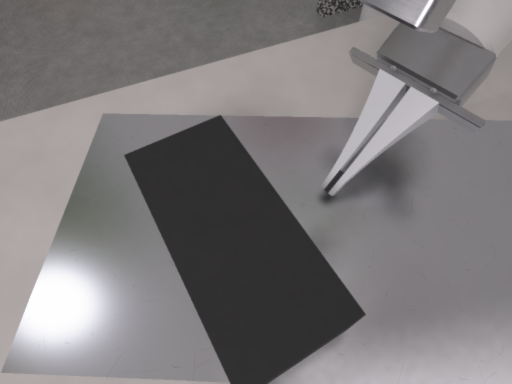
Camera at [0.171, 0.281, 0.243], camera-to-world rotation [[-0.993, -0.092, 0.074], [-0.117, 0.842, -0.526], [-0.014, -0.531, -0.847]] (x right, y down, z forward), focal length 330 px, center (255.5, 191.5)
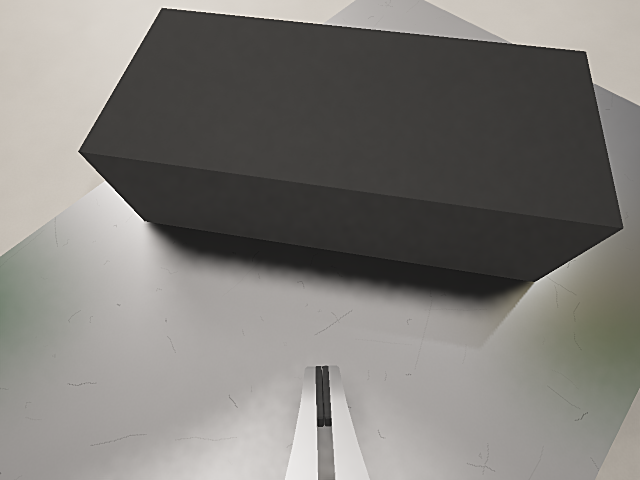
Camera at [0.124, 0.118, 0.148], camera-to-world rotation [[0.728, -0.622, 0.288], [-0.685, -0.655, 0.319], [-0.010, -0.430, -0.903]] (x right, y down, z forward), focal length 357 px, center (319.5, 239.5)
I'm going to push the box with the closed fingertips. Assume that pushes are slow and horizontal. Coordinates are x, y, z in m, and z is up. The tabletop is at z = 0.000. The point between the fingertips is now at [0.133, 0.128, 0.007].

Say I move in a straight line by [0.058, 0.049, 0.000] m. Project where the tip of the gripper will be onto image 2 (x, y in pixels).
[339, 196]

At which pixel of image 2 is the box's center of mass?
[346, 143]

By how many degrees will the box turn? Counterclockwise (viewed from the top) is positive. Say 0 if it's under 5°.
0

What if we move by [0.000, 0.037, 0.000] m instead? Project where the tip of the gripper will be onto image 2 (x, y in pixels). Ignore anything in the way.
[259, 299]
